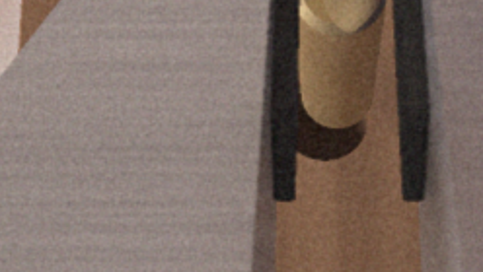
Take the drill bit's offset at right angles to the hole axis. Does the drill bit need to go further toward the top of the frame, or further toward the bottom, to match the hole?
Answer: Further toward the bottom

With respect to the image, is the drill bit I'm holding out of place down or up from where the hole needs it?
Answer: up

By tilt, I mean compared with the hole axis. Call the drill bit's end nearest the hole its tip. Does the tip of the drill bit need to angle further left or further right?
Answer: Further left

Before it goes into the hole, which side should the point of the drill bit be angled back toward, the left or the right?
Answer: It should be angled back toward the left.

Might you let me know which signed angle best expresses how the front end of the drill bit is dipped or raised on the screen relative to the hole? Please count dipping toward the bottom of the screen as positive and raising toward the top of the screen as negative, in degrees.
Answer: -2°

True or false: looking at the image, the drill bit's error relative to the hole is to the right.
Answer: True

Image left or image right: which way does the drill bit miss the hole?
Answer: Image right
